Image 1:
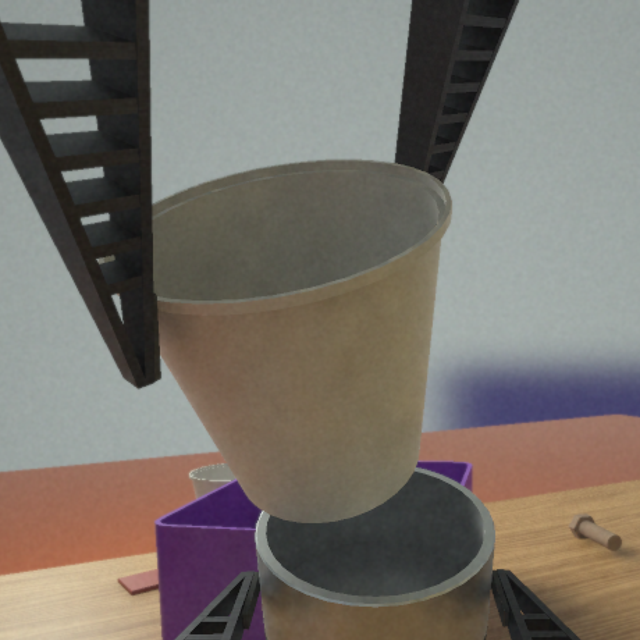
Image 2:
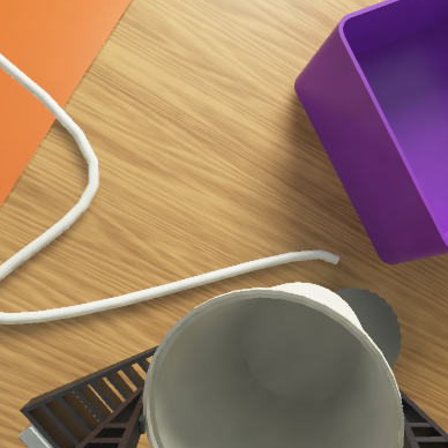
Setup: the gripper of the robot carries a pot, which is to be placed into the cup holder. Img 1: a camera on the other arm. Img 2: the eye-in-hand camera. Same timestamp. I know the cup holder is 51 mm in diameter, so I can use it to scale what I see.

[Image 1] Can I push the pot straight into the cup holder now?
No. Swing the pot's tail end 7° right and 13° farther from the camera, pivoting on its leading end. Shift the pot 11 mm right and 15 mm closer to the camera. Then push it straight in.
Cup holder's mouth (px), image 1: [375, 521]
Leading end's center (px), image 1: [329, 453]
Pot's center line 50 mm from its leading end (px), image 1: [288, 272]
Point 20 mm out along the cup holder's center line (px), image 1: [374, 447]
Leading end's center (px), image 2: [300, 343]
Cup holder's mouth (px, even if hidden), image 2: [286, 383]
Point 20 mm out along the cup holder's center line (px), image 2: [291, 402]
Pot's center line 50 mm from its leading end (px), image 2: [275, 400]
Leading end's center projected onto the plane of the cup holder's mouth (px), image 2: [297, 336]
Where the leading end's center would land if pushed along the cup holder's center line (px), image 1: [330, 488]
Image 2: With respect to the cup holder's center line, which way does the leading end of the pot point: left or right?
Right
